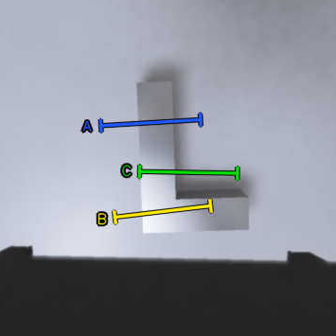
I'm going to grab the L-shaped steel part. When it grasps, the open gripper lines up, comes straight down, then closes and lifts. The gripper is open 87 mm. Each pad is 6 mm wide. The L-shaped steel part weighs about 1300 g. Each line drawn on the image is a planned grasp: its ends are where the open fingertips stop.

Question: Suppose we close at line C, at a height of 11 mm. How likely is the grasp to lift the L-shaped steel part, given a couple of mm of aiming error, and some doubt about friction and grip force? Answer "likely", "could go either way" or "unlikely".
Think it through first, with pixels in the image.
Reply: Open fingertips: (139, 171) and (237, 173)
Way in: clear.
The fingers overlap it by 22 mm from their tips.
Width at the pads: 28 mm
Once gripped, the pads press on it head-on.
Weight: about 1300 g
Center of mass: (174, 174), 14 mm horizontally from the middle of where it's gripped
The pads can hold that.
Answer: likely
